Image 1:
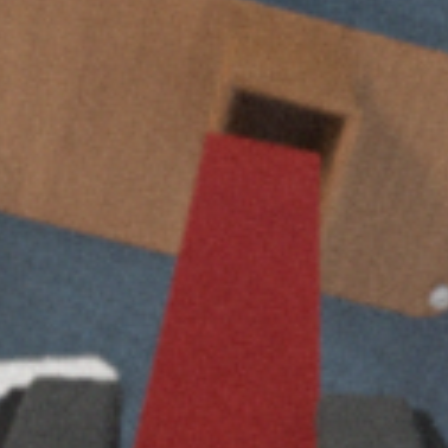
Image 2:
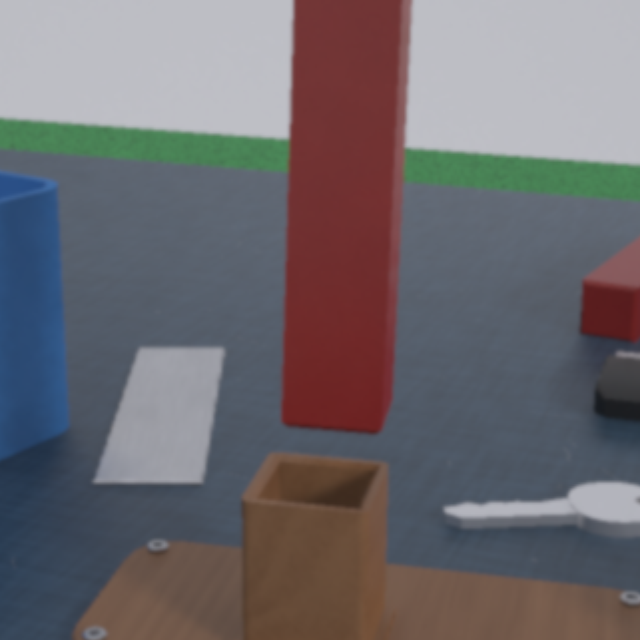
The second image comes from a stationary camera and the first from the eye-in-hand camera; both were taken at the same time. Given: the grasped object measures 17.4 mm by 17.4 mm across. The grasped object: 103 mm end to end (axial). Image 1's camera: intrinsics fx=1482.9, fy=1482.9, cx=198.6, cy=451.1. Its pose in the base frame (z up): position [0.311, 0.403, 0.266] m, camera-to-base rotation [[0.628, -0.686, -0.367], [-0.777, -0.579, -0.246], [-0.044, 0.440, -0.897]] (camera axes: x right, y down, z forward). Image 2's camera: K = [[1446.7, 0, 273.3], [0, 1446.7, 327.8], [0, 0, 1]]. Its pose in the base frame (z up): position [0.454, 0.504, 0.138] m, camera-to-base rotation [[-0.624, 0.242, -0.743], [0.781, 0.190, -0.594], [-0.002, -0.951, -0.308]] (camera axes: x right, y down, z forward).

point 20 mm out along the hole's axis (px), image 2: (317, 375)
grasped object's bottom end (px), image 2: (337, 417)
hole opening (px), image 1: (276, 159)
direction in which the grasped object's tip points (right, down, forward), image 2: [-0.03, 0.96, 0.26]
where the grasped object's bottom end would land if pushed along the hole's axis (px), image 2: (337, 475)
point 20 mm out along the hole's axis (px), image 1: (277, 195)
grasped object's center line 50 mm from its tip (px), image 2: (349, 135)
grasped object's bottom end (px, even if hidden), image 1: (252, 194)

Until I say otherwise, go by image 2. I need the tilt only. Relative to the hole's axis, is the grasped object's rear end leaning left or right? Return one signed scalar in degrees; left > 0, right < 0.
-2

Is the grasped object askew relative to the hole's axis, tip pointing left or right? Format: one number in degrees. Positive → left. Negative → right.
2

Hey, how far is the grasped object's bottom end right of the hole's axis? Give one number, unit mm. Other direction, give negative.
4

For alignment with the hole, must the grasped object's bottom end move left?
yes
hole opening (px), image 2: (316, 481)

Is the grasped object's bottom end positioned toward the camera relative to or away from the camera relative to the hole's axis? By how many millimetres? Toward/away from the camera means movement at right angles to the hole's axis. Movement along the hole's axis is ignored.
away, 3 mm
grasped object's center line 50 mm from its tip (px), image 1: (235, 327)
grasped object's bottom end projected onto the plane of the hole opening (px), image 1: (252, 174)

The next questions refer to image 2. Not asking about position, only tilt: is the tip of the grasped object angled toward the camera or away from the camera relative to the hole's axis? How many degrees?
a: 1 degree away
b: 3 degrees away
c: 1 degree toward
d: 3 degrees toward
d
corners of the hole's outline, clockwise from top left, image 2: (279, 457), (375, 466), (357, 506), (255, 496)

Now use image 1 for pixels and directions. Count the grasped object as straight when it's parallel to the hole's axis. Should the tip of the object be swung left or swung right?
It should be swung left.

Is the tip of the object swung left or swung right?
It's swung right.
